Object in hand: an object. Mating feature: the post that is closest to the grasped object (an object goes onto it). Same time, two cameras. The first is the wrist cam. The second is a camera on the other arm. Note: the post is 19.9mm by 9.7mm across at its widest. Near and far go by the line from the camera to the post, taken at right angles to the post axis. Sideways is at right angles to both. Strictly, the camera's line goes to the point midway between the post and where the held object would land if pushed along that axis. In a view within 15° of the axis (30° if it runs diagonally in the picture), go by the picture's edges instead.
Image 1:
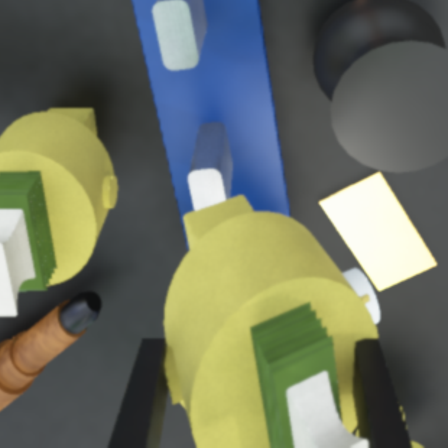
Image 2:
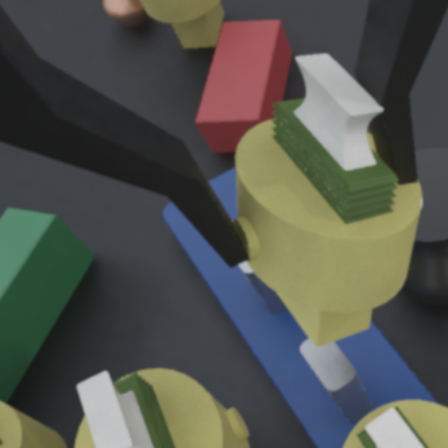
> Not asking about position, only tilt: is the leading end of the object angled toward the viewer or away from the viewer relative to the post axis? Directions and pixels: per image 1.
away
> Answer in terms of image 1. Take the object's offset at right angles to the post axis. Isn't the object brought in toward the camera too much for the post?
Yes
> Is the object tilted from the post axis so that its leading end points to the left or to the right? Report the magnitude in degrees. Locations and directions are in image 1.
left, 21°
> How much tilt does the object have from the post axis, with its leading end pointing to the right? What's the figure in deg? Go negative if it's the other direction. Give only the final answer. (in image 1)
-21
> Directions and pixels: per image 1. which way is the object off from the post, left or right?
right
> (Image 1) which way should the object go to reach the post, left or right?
left
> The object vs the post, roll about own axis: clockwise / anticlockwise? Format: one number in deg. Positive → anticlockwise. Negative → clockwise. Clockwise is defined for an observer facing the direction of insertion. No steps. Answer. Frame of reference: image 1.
-1
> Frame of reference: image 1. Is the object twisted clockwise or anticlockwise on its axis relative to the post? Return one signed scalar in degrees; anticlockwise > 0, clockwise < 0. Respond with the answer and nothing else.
-1
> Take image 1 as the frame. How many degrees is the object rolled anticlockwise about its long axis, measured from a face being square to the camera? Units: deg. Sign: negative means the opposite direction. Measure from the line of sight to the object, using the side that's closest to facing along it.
-13
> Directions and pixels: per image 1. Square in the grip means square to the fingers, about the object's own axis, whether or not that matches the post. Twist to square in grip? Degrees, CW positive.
+8°
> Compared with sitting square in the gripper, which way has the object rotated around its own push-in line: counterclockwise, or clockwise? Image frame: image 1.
It has rotated counterclockwise, by 8 degrees.
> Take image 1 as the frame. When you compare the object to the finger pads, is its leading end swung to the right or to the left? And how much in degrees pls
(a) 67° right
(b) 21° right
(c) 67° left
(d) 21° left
d
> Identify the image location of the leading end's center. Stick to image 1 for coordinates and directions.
(221, 247)
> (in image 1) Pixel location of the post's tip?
(208, 198)
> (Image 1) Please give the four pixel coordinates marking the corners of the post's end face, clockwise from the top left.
(186, 171), (219, 167), (229, 223), (198, 227)
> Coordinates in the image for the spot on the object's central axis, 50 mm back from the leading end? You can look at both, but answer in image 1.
(307, 418)
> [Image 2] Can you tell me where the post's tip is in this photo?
(327, 360)
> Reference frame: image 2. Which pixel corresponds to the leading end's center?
(319, 305)
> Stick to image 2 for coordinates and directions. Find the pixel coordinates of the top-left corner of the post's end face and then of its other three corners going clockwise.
(296, 346), (324, 328), (359, 375), (330, 394)
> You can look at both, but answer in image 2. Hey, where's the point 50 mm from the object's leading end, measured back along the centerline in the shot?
(333, 146)
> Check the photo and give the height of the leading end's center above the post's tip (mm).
23.5 mm
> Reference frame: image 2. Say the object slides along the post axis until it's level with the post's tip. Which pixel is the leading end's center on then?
(340, 344)
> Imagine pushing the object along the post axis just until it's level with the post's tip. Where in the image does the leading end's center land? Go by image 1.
(226, 190)
